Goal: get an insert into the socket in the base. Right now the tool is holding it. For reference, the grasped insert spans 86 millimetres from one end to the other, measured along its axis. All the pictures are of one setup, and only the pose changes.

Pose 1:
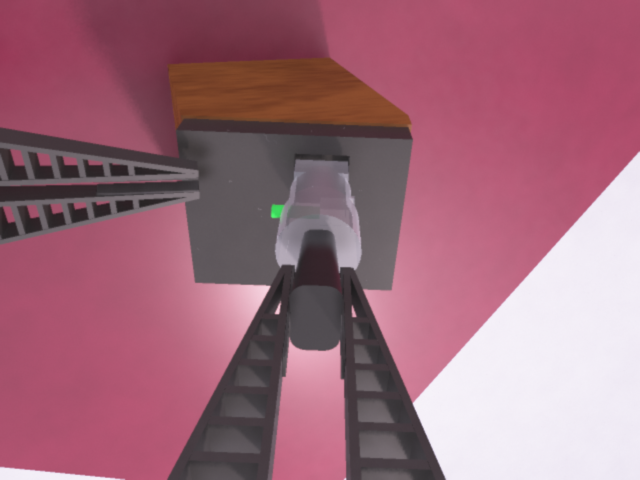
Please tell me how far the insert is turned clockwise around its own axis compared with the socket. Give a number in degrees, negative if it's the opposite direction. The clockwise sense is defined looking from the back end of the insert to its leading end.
0

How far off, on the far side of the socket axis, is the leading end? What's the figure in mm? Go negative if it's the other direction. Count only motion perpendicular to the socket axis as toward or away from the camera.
0.0

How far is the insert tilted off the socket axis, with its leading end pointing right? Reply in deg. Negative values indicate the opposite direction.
0

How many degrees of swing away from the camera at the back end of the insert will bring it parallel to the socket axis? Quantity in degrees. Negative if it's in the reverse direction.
0
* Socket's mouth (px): (321, 179)
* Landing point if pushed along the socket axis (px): (321, 179)
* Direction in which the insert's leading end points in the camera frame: [0.02, -0.54, 0.84]

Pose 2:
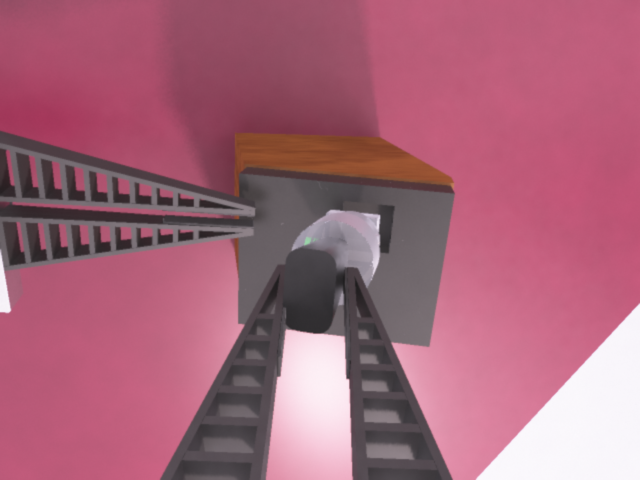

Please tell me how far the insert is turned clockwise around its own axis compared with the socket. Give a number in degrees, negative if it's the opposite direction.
-1

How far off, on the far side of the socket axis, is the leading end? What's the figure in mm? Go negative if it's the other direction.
1.0

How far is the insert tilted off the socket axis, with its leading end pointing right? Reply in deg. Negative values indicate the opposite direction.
6

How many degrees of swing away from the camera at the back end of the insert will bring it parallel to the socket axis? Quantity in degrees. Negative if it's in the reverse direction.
9
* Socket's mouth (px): (366, 227)
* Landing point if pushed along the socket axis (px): (355, 228)
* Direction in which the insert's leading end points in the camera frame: [0.21, -0.19, 0.96]

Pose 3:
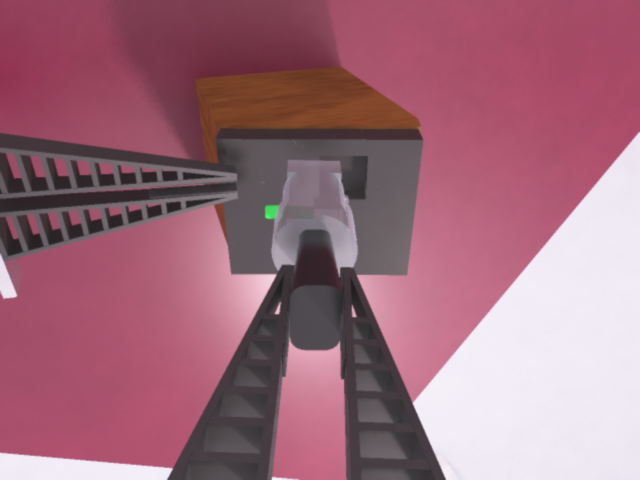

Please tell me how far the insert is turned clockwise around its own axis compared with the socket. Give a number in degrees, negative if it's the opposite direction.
2

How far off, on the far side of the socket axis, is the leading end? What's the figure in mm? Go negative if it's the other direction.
-12.5

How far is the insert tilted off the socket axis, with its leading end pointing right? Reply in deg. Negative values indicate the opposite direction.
-1

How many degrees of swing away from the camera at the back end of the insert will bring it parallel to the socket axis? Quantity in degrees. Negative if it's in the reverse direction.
0
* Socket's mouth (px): (343, 178)
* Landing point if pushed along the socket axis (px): (314, 154)
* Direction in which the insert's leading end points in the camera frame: [-0.02, -0.54, 0.84]

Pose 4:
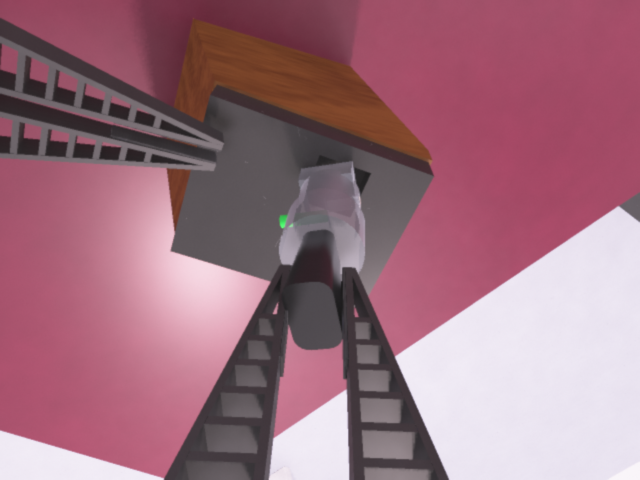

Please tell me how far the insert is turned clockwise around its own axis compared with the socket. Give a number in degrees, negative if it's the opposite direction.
-31

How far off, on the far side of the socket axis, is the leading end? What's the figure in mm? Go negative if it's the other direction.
-0.6

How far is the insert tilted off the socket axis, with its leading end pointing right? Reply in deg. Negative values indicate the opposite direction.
3

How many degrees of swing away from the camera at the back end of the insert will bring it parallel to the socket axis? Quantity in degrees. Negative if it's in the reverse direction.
2
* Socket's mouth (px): (335, 187)
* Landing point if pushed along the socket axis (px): (331, 186)
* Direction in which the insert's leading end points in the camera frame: [0.08, -0.51, 0.85]

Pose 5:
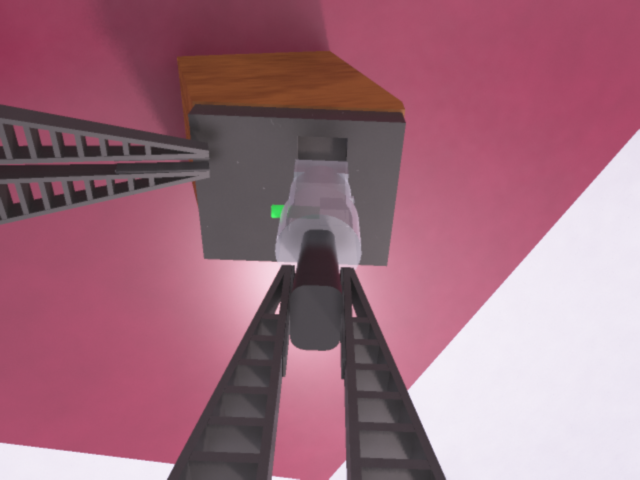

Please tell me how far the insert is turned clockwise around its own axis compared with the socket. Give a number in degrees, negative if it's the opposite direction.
0

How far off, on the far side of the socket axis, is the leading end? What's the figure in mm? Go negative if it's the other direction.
-0.6

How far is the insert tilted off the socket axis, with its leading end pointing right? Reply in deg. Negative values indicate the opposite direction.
0

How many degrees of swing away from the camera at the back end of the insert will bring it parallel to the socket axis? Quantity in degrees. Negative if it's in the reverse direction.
0
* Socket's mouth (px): (321, 160)
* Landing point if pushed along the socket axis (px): (321, 159)
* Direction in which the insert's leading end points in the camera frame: [0.02, -0.54, 0.84]

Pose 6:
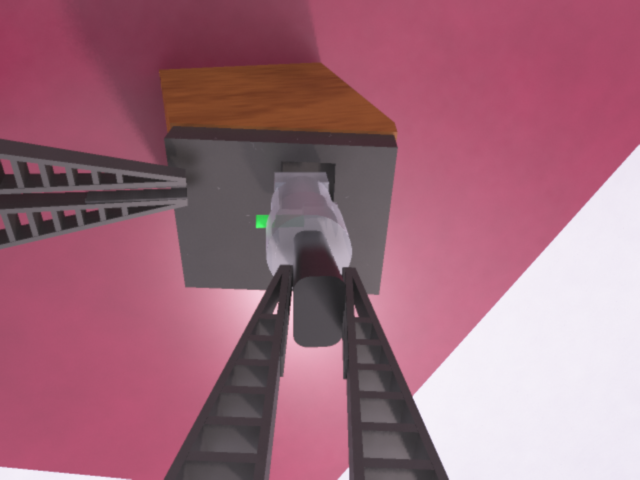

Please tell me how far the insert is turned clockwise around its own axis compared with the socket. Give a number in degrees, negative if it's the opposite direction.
0

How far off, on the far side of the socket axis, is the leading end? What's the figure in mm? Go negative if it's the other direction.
2.1

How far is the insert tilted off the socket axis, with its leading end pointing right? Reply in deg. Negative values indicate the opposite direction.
-6

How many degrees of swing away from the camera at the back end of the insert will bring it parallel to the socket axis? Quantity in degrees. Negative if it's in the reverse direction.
6
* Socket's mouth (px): (307, 186)
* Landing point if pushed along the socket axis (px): (300, 190)
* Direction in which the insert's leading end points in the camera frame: [-0.10, -0.46, 0.88]

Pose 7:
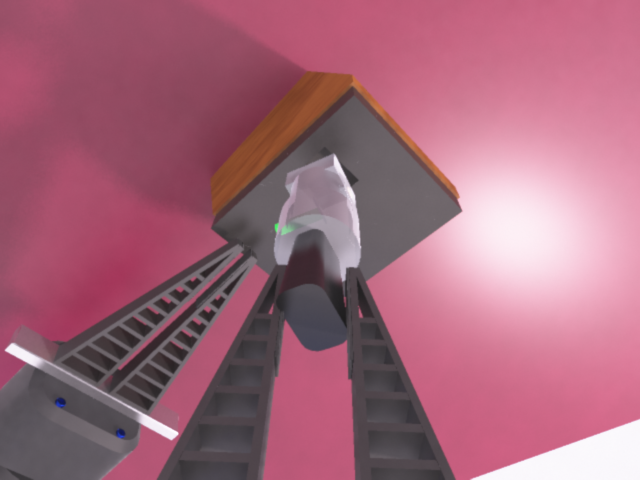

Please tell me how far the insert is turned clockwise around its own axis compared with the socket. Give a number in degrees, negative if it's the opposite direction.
19

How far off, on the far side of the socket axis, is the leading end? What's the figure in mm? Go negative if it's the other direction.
-8.5

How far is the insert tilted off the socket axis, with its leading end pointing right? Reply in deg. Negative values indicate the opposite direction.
1

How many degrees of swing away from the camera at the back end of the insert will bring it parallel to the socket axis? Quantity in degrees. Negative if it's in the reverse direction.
0
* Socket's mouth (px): (324, 179)
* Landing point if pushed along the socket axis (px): (322, 162)
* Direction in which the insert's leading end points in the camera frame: [0.03, -0.54, 0.84]

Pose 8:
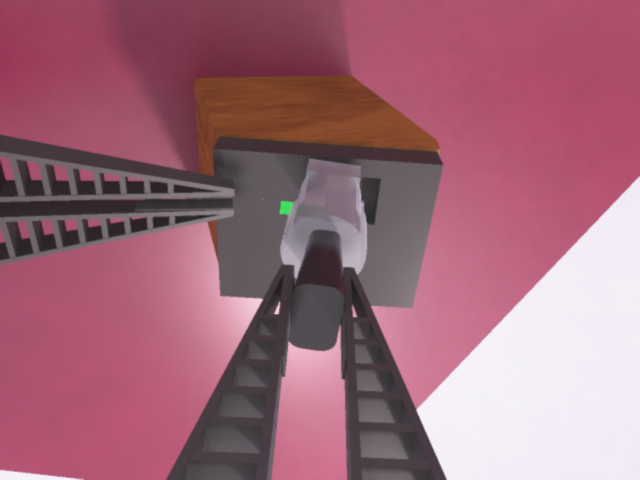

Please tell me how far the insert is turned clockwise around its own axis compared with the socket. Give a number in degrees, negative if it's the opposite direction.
3

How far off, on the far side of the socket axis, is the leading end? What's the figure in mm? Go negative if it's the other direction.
-9.9

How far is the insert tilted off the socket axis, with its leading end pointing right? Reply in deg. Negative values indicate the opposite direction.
3

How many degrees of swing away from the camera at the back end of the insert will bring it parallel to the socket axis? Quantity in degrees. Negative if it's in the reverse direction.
0
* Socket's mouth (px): (351, 200)
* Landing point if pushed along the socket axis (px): (331, 181)
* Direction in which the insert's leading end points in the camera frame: [0.07, -0.53, 0.84]
